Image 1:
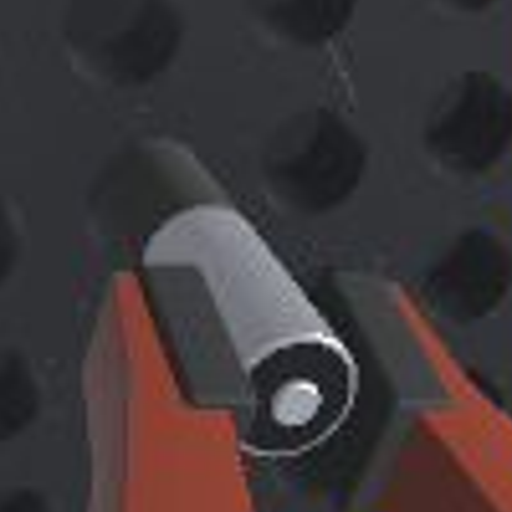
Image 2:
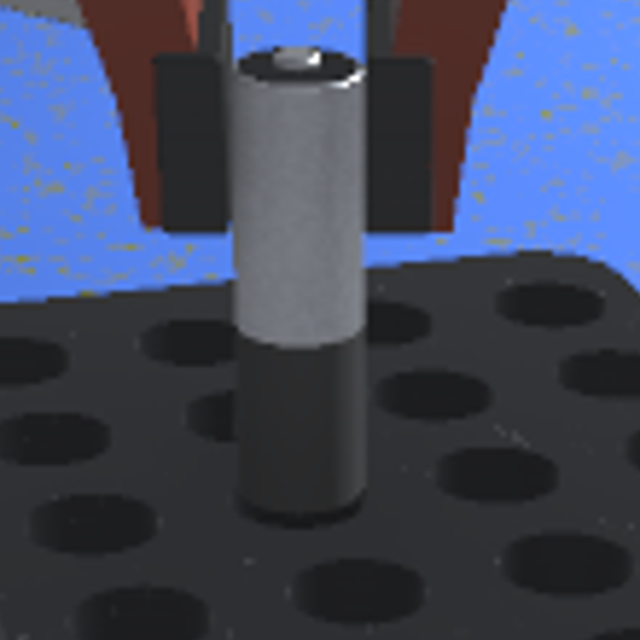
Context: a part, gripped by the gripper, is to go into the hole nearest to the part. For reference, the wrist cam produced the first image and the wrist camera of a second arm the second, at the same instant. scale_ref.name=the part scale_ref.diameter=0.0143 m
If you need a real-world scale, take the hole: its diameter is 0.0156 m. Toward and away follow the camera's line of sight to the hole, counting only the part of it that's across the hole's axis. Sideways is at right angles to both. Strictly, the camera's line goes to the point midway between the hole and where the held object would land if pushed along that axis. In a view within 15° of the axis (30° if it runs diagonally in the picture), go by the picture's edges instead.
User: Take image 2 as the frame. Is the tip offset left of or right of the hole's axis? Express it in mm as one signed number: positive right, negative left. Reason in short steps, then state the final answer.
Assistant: Tip at [300, 489], hole at [298, 498]
Gap along the axis ≈ 0.1 mm
Pushed straight in, it lands at [300, 490]
Its miss has a component of 2.2 px right
Scale that way ≈ 8.71 px/mm
Offset = 2.2 / 8.71 = 0.3 mm
Answer: 0.3

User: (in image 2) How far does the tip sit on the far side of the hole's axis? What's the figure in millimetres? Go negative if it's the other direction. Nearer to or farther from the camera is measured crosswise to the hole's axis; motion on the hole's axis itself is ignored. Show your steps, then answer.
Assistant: Image 2: tip at [300, 489], hole at [298, 498]
Image 1: tip at [148, 187], hole at [143, 202]
Let g be the gap along the axis, d the offset away from image 2's camera, and s the offset to the right in image 2
s ≈ 0.3 mm
In image 2 it looks 1.1 mm out along the axis: 0.9 g + 0.43 d = 1.1
In image 1 it looks -1.2 mm out along the axis: 0.52 g - 0.65 d + 0.56 s = -1.2
Solving: g = 0.2 mm, d = 2.2 mm
Answer: 2.2

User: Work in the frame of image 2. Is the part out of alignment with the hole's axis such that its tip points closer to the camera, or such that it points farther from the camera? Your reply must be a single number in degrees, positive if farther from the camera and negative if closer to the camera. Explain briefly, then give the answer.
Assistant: If it were straight, the part would be seen about 65° from end-on
It's seen about 65° from end-on
Its back end leans 65 - 65 = 0°
Answer: 0

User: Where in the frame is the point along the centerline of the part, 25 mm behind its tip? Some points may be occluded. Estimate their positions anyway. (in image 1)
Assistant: [212, 280]

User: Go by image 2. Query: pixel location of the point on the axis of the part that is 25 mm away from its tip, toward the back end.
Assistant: [298, 285]

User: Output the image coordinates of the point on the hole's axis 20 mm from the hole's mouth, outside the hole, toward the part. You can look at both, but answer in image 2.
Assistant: [296, 336]

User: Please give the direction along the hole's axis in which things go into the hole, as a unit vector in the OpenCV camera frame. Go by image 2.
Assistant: [-0.02, 0.86, 0.51]

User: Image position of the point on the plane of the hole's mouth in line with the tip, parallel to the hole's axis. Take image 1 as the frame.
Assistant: [147, 187]
